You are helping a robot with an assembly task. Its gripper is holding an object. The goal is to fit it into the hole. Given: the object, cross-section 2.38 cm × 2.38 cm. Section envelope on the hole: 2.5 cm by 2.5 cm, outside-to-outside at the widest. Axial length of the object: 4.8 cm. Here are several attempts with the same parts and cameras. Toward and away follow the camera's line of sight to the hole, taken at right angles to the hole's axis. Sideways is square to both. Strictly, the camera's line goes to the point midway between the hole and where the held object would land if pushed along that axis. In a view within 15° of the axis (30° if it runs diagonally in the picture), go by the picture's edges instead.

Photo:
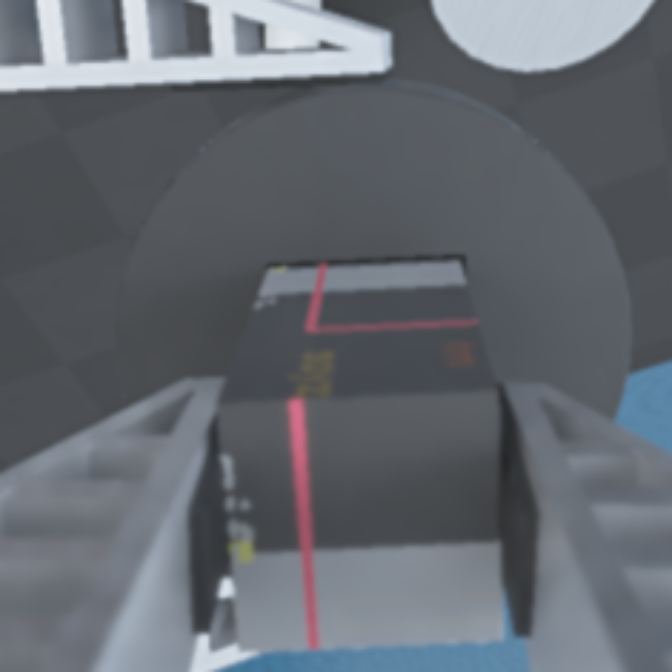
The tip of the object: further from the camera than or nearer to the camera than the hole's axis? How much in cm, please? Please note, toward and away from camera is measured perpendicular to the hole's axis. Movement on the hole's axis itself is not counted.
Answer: 0.02 cm nearer

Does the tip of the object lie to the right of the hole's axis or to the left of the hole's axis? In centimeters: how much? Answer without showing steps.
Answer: 0.02 cm left

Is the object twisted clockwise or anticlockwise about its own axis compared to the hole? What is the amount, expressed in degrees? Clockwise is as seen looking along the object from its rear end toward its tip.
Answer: 0.0°

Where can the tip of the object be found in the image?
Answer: (369, 352)

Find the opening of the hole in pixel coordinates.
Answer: (370, 353)

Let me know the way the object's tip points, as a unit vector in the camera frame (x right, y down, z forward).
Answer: [-0.01, -0.25, 0.97]

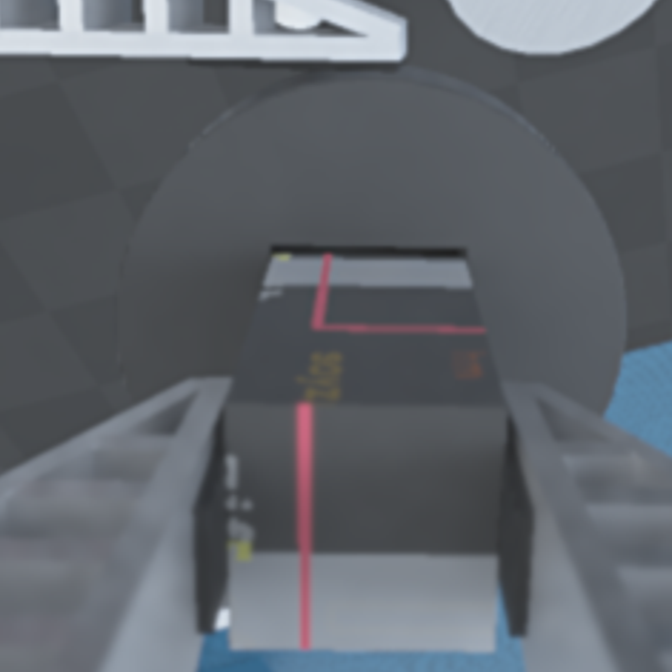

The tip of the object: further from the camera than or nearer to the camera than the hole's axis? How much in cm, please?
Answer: 0.00 cm

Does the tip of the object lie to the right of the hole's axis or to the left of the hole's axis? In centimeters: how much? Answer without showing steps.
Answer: 0.00 cm

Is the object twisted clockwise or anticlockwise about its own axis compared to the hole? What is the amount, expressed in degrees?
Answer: 0.0°

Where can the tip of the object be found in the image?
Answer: (367, 344)

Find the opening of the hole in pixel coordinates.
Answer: (367, 339)

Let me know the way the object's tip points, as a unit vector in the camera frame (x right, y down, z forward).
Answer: [-0.01, -0.28, 0.96]

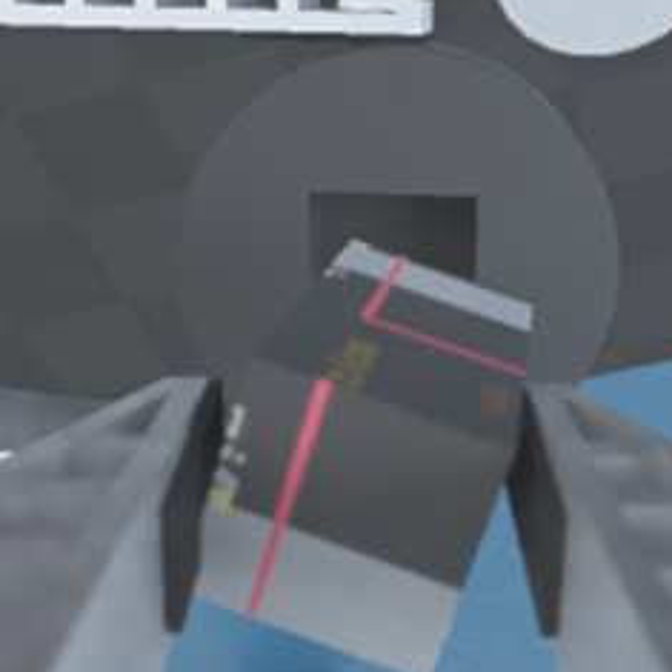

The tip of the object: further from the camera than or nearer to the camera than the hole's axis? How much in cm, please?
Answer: 0.27 cm further

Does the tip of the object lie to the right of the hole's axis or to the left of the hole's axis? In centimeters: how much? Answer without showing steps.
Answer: 0.48 cm right

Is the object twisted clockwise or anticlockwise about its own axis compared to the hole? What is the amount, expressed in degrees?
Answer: 16.3° clockwise

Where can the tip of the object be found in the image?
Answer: (413, 355)

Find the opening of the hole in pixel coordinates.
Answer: (391, 276)

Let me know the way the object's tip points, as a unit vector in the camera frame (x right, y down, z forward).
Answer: [0.15, -0.24, 0.96]

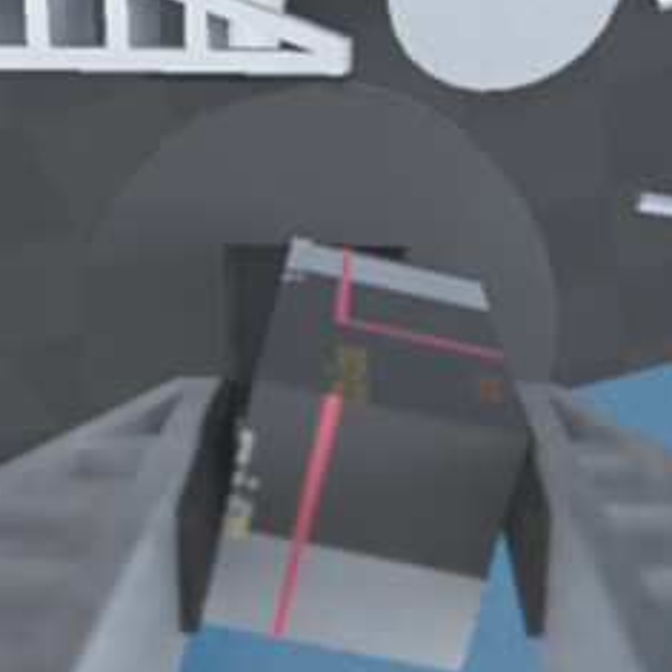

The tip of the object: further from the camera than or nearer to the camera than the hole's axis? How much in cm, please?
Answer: 0.20 cm nearer

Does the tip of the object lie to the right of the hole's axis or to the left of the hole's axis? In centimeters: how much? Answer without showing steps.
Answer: 0.65 cm right

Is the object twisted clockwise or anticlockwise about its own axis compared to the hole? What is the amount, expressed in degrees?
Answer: 12.2° clockwise

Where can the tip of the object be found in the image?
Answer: (365, 344)

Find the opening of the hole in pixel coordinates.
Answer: (316, 333)

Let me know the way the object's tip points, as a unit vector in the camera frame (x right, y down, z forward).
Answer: [-0.01, -0.28, 0.96]

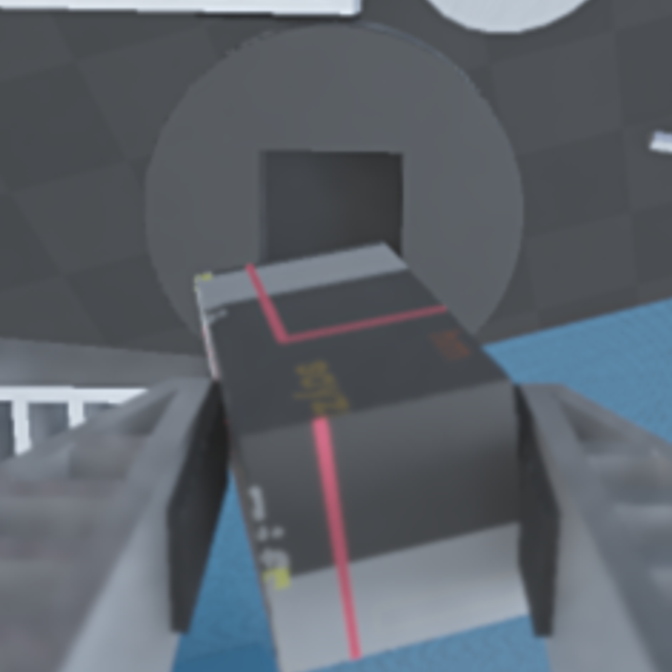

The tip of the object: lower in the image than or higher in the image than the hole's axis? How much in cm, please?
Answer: 0.27 cm lower

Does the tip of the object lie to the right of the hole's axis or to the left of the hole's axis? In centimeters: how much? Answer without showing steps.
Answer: 0.15 cm left

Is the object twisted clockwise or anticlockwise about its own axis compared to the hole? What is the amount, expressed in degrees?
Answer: 8.2° anticlockwise

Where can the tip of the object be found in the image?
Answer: (302, 345)

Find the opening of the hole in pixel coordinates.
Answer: (330, 222)

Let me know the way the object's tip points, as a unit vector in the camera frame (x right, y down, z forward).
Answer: [-0.24, -0.28, 0.93]

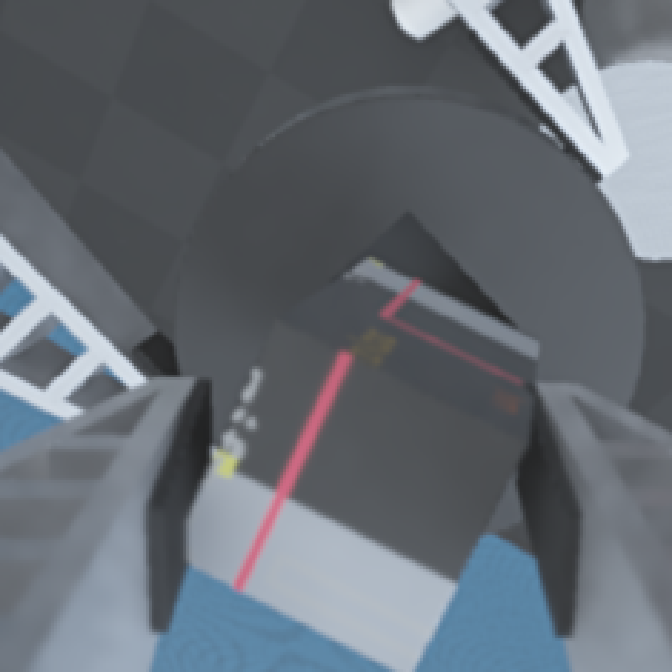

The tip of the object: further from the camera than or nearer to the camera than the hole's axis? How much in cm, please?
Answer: 0.17 cm further

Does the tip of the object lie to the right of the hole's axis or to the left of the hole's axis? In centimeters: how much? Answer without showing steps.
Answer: 0.18 cm right

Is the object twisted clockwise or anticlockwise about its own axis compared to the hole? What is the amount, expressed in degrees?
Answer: 23.0° anticlockwise

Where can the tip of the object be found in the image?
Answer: (415, 380)

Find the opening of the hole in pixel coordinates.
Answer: (403, 334)

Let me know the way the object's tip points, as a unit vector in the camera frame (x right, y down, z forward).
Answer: [0.15, -0.13, 0.98]

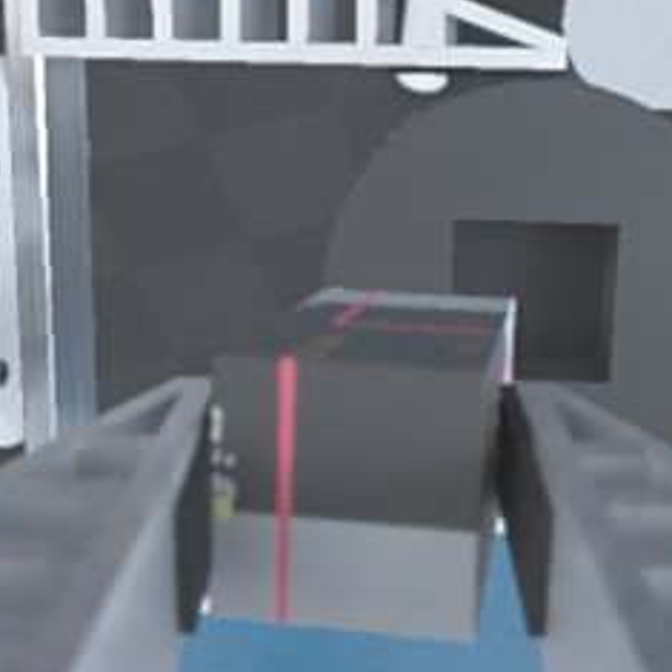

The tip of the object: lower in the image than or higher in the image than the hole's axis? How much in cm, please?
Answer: 0.39 cm lower

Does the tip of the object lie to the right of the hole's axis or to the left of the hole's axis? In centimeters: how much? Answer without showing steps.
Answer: 1.63 cm left

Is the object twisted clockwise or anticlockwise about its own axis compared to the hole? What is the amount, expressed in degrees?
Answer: 0.0°

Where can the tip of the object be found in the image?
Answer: (417, 383)

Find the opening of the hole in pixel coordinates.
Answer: (532, 302)

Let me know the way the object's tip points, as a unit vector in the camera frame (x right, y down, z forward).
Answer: [0.16, -0.11, 0.98]

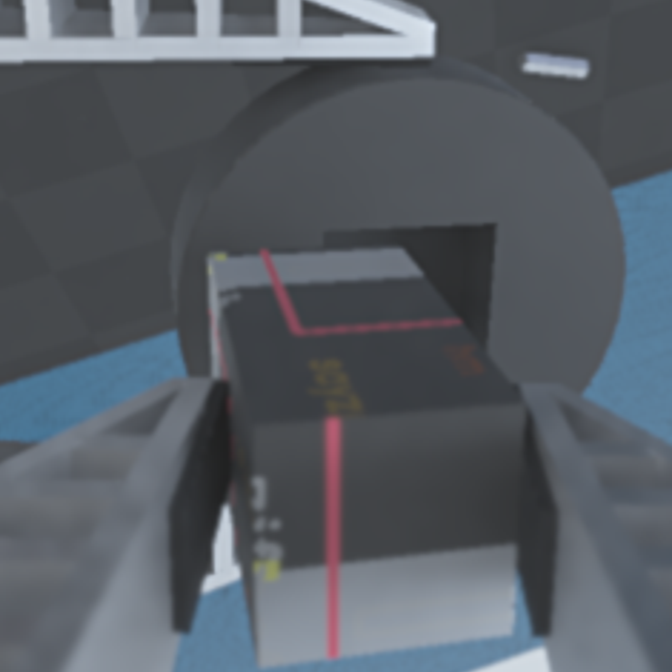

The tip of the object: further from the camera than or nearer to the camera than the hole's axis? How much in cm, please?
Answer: 1.04 cm nearer

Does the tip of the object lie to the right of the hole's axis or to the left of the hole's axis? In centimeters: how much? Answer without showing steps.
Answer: 1.42 cm left

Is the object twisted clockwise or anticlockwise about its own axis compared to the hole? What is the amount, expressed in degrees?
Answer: 0.0°

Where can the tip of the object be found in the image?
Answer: (305, 337)

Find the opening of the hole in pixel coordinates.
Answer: (407, 308)

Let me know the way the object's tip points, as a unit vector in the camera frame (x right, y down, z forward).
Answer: [-0.23, -0.32, 0.92]
